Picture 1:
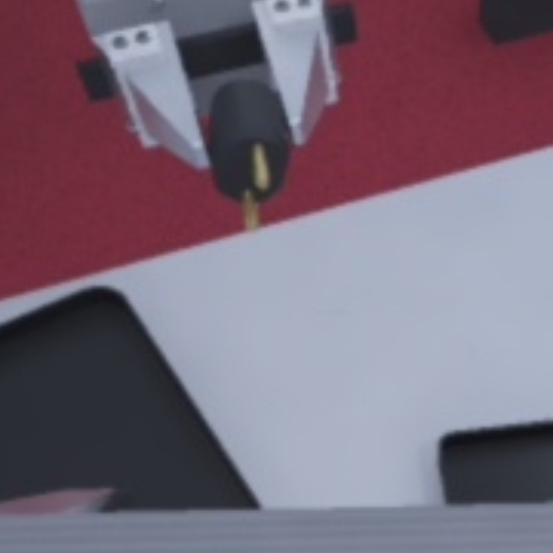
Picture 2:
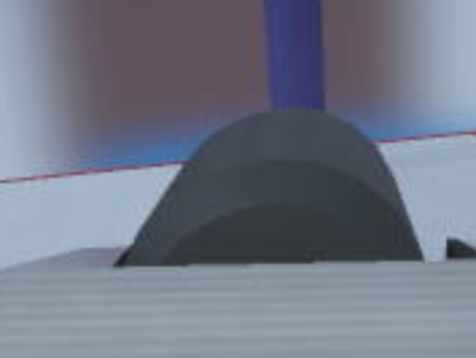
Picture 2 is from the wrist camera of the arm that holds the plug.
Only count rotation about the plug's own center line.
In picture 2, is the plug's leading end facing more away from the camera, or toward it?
Away

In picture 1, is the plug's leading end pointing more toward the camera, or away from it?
Toward

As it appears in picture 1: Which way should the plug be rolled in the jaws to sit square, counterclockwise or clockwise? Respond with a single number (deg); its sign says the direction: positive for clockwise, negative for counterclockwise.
-22

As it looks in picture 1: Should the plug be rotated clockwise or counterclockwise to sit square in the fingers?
Counterclockwise
